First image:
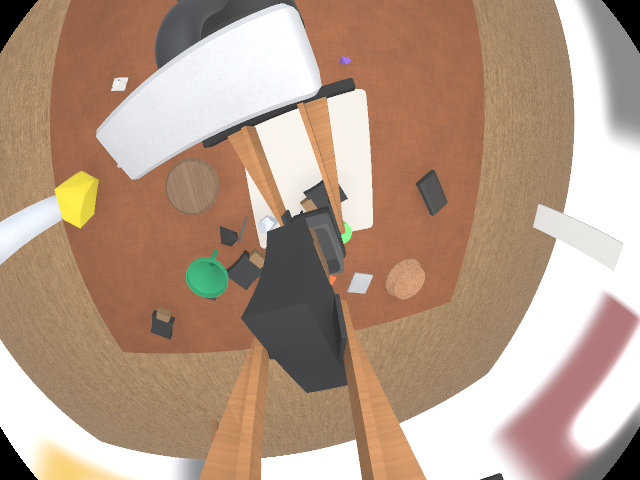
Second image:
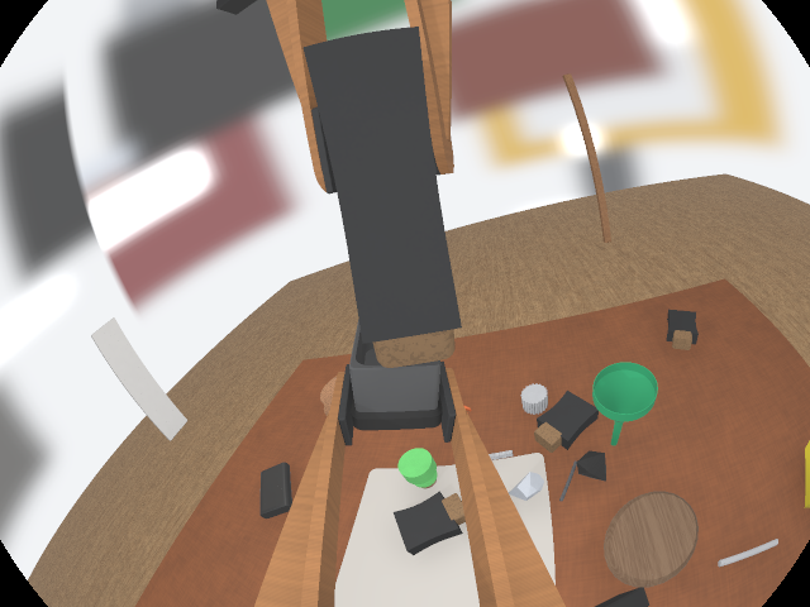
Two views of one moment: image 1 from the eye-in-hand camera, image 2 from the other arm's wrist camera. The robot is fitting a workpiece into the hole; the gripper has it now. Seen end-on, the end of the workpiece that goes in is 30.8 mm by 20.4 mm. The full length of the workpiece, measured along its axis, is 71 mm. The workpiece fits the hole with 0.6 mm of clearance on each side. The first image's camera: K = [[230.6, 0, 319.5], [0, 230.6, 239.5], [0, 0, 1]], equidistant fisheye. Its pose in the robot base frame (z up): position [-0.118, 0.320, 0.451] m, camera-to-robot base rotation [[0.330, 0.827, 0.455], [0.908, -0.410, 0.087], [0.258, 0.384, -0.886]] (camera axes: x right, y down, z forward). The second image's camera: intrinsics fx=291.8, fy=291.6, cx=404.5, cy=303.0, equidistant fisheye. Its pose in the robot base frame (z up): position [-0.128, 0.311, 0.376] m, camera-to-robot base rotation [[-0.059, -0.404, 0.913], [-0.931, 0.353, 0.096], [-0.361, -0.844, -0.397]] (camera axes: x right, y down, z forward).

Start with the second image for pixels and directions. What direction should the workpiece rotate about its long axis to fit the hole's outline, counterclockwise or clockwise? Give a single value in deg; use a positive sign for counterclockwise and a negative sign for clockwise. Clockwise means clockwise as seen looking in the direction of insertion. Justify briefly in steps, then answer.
Across its tip, its midline runs from (381, 340) to (445, 329)
Matched to the hole, that would run from (381, 340) to (445, 329)
So it's rolled about 0°
=> 0

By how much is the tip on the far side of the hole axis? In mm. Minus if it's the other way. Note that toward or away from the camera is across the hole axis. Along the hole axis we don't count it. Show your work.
The second image: tip at (413, 334), hole at (394, 334)
The first image: tip at (304, 252), hole at (316, 254)
Let g be the gap along the axis, d the offset away from the second image's camera, and s the offset to the right in the second image
s ≈ 5.9 mm
In the second image it looks -0.3 mm out along the axis: 0.87 g + 0.5 d - 0.02 s = -0.3
In the first image it looks 0.3 mm out along the axis: 0.56 g + 0.75 d + 0.34 s = 0.3
Solving: g = 1.9 mm, d = -3.7 mm
=> -3.7

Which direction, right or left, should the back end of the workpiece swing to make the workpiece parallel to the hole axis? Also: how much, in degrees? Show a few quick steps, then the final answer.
Tip at (413, 334)
50 mm back along its center line: (383, 157)
If it were straight, that would be at (413, 155)
The difference has a component of 29.6 px left
At about 4.08 px/mm, that's 29.6 / 4.08 = 7.3 mm
Its back end leans asin(7.3 / 50) = 8° that way, so its tip points right
=> Right, 8 degrees

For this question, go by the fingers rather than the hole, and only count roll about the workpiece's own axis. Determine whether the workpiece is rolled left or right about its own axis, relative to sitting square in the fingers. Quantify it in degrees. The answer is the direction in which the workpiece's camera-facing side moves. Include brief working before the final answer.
Across its tip, its midline runs from (381, 340) to (445, 329)
Square in the fingers, that would run from (383, 334) to (445, 335)
So it's rolled about 20° right
=> Right, 20 degrees

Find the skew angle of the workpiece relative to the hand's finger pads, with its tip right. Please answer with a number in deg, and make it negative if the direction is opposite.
0
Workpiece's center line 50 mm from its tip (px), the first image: (305, 316)
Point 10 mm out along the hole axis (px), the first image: (315, 264)
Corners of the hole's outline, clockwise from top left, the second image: (363, 313), (423, 311), (435, 363), (354, 365)
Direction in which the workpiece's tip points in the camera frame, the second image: [0.16, 0.90, 0.41]
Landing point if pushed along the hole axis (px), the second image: (413, 340)
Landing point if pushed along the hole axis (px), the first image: (305, 251)
